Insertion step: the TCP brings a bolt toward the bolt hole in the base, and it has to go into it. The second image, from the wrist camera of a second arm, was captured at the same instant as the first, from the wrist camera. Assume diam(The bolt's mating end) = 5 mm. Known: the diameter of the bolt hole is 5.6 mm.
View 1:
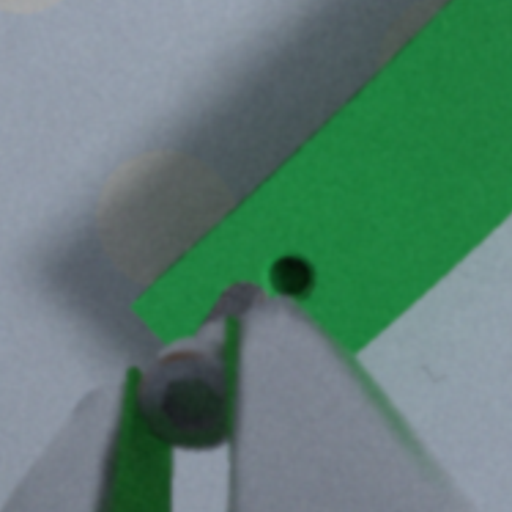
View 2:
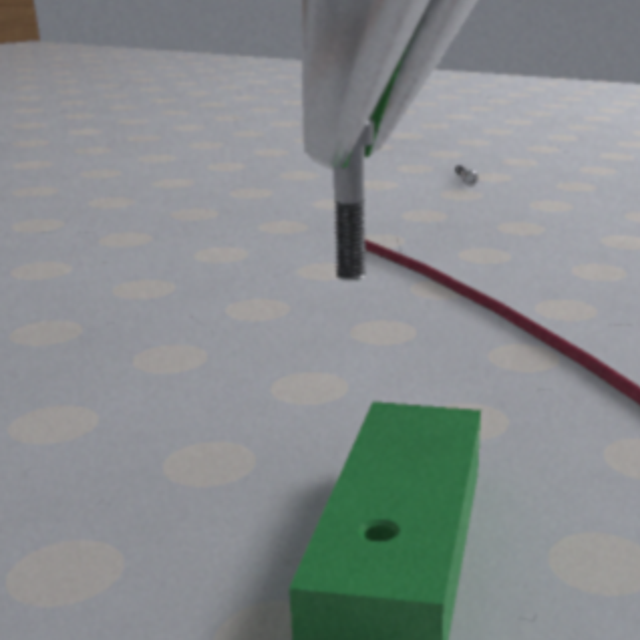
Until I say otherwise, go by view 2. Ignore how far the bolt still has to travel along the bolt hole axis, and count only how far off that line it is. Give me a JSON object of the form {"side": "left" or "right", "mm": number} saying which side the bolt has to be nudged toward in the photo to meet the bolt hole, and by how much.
{"side": "right", "mm": 4}
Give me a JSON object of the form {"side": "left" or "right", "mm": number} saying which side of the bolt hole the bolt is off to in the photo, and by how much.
{"side": "left", "mm": 4}
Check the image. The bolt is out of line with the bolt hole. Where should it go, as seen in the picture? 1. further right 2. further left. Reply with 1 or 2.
1
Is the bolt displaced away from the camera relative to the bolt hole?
Yes
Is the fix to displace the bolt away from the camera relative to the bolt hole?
No
